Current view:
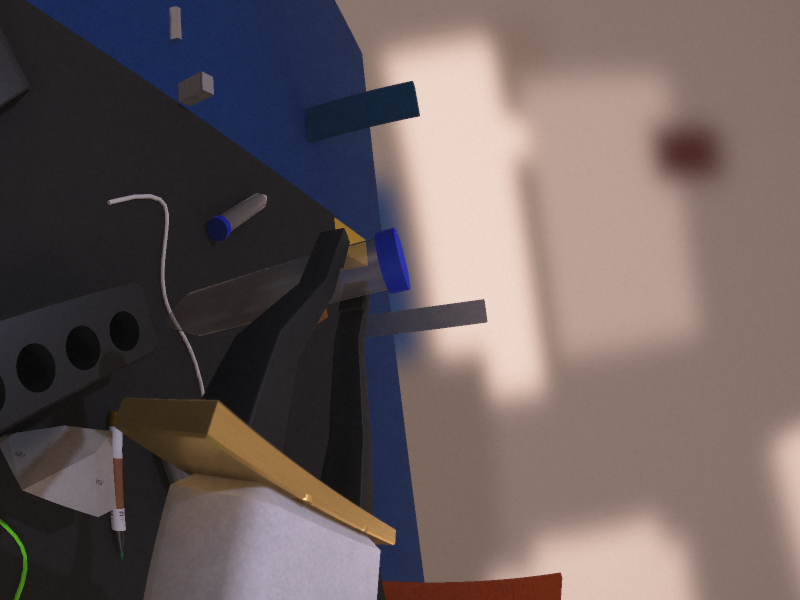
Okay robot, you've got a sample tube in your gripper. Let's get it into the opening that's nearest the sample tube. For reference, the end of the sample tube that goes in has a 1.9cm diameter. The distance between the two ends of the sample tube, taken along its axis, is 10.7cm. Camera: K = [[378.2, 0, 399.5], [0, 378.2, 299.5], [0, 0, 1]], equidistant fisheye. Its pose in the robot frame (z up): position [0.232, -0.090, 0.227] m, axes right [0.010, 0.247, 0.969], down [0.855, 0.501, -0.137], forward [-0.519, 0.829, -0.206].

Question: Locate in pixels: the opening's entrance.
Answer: [124, 331]
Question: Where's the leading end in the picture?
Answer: [169, 322]
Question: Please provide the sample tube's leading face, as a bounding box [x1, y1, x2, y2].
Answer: [165, 316, 172, 327]
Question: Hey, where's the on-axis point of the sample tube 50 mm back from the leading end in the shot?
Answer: [260, 295]
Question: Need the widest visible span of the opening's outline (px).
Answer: 40 px
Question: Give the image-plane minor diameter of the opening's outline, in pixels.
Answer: 30 px
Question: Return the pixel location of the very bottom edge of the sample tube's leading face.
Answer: [170, 327]
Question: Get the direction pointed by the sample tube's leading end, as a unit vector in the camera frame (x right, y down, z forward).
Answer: [-0.97, 0.23, 0.12]
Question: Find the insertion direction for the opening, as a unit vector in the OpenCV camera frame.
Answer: [-0.97, 0.14, 0.21]
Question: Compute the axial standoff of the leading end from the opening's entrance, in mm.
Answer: 45 mm
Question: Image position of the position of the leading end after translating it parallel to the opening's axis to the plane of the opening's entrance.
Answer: [115, 331]
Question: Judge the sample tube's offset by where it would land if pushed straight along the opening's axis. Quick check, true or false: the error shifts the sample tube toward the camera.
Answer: True
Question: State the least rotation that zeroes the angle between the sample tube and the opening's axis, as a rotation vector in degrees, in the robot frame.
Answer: [1, 7, 0]
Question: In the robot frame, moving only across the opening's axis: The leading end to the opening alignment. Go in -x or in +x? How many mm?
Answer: -x, 3 mm
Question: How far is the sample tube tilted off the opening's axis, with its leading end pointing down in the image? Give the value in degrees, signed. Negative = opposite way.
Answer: 5
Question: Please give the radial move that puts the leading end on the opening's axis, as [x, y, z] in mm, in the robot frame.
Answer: [-3.1, 6.0, 0.0]
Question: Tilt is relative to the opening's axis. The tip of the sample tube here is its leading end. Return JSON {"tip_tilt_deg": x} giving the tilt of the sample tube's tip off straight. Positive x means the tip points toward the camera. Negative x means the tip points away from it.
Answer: {"tip_tilt_deg": 5}
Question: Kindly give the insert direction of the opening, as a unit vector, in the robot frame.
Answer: [0.00, 0.00, -1.00]
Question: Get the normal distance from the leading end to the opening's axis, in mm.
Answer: 7 mm
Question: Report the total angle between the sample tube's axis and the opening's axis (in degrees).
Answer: 7 degrees
